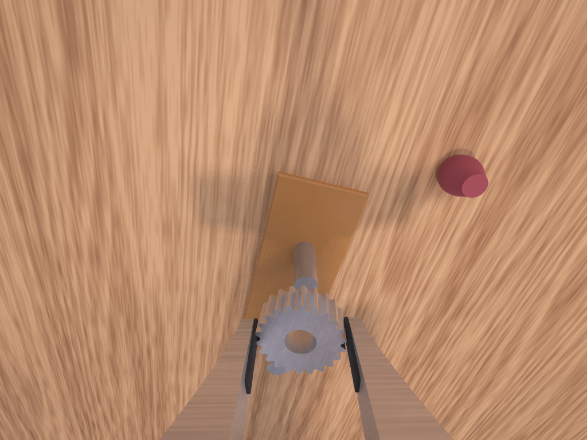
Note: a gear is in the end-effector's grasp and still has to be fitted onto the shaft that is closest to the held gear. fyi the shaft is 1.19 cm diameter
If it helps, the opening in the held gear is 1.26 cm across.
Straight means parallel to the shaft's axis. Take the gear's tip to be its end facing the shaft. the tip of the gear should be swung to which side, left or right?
left
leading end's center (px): [301, 319]
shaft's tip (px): [306, 286]
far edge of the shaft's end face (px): [306, 295]
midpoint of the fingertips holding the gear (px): [300, 323]
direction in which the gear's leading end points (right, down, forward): [0.08, -0.41, 0.91]
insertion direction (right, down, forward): [0.00, -0.47, 0.88]
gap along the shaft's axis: 21.2 mm
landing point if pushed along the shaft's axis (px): [301, 286]
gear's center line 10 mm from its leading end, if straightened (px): [302, 338]
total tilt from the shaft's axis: 5.9 degrees
